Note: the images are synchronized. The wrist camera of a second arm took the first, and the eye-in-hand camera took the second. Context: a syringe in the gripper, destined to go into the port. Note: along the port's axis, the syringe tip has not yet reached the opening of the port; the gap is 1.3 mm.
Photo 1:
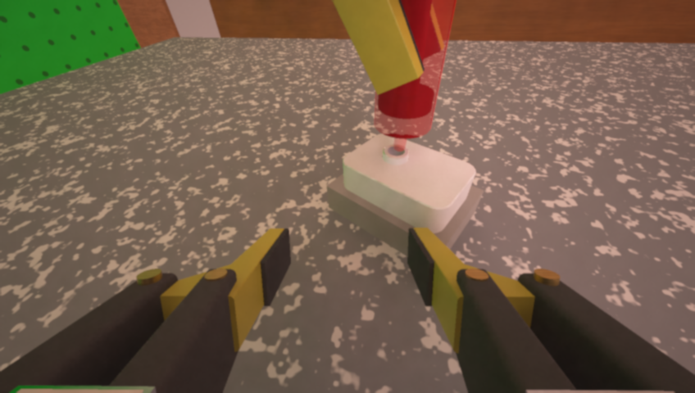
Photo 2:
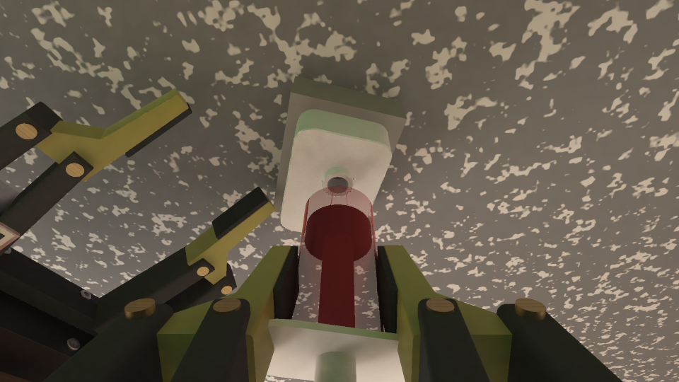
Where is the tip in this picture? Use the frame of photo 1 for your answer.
(399, 148)

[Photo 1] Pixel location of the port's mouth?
(396, 150)

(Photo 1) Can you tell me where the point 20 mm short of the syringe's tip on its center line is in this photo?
(404, 103)

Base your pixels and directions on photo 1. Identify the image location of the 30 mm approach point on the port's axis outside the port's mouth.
(403, 79)

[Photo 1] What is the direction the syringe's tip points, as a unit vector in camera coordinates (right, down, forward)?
[0.03, 0.75, 0.66]

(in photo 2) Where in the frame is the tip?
(339, 190)

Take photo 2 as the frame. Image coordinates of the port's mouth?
(337, 185)

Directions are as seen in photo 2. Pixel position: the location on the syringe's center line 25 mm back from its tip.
(338, 243)

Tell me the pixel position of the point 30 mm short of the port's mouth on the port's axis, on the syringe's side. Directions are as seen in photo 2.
(336, 250)

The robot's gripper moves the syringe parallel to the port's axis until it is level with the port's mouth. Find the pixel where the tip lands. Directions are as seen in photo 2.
(339, 187)

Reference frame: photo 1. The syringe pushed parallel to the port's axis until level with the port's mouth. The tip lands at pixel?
(399, 150)

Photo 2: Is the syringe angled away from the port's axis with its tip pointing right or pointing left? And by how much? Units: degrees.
0°

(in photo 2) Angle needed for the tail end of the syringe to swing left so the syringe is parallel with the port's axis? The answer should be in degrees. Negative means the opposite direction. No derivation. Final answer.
0

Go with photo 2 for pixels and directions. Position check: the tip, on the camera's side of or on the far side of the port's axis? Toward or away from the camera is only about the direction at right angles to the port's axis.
far side

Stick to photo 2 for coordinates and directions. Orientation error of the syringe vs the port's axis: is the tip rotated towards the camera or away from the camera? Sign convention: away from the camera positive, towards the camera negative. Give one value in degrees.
0

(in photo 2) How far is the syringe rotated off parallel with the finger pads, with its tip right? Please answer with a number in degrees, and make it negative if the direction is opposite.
0
